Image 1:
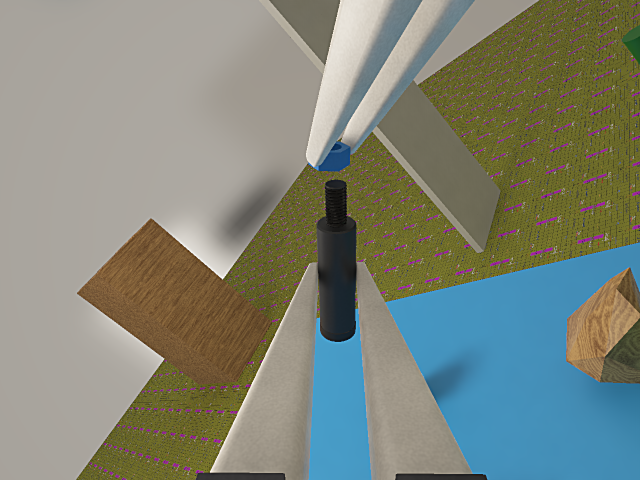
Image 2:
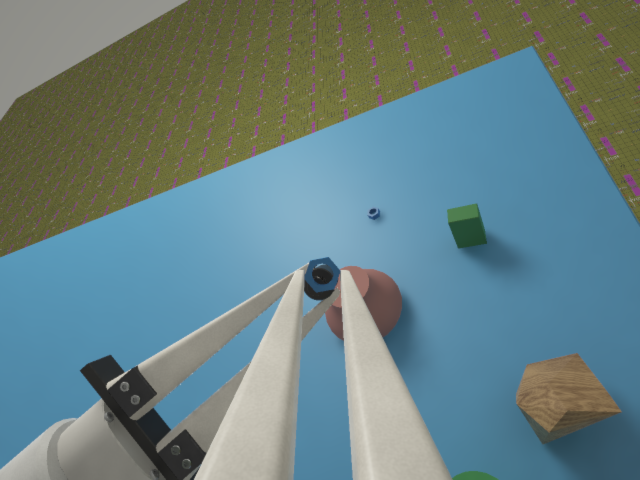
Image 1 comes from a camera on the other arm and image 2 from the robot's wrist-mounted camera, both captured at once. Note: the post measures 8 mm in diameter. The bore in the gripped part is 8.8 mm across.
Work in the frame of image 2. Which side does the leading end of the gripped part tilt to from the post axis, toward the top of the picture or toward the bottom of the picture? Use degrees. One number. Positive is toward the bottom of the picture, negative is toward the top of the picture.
-0.5

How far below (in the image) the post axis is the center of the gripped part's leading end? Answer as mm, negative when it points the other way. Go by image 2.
-6

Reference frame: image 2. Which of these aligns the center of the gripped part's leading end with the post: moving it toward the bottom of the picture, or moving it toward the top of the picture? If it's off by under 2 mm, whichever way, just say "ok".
Down
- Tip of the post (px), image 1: [335, 183]
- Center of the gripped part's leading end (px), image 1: [329, 165]
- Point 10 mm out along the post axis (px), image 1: [335, 156]
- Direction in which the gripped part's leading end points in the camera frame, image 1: [0.00, 0.87, 0.49]
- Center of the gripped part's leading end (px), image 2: [322, 273]
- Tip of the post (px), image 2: [316, 286]
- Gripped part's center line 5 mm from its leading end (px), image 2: [322, 274]
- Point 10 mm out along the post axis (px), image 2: [314, 288]
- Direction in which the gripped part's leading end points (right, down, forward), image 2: [0.03, 0.02, 1.00]
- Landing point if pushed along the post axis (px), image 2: [323, 273]
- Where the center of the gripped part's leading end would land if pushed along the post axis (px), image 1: [329, 177]

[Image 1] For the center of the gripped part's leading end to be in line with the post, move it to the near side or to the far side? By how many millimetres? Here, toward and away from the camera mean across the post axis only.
Near side, 6 mm

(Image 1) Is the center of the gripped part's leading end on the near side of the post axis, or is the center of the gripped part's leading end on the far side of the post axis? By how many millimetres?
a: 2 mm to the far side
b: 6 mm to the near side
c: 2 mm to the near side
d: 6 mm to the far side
d
